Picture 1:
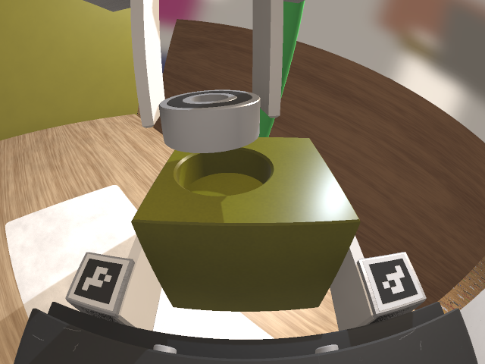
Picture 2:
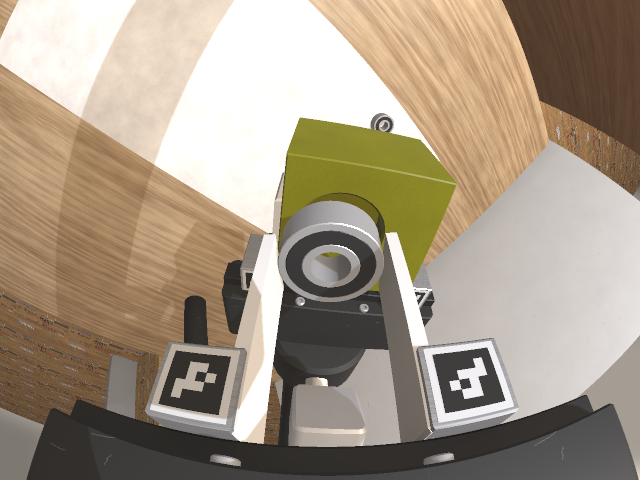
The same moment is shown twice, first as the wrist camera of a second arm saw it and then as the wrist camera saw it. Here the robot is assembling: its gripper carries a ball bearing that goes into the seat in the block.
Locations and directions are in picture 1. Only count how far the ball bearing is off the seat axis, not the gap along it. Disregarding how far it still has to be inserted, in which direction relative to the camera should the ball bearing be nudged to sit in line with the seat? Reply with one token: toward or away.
toward

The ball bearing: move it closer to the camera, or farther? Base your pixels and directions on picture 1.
Closer

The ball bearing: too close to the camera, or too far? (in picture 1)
Too far

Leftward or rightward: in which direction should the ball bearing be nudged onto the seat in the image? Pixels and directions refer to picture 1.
Rightward

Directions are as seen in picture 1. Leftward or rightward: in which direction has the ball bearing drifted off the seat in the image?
Leftward

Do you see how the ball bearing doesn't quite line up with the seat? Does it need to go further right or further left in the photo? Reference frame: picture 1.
It needs to go further right.
